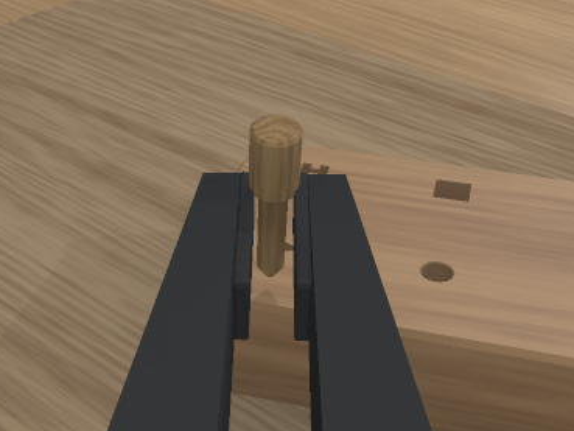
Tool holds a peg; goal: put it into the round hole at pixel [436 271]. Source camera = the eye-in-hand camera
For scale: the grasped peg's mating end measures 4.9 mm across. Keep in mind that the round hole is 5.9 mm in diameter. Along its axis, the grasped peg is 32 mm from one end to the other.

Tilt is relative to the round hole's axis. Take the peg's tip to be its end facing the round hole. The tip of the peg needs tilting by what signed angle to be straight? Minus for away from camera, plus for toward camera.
+9.9°

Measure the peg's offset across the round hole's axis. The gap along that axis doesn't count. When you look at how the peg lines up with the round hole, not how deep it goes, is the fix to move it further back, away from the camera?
Yes

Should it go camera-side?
No.

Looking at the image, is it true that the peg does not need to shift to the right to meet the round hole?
No

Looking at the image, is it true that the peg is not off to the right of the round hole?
Yes

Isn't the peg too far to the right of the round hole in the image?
No

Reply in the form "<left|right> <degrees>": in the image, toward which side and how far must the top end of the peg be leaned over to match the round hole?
left 2.3
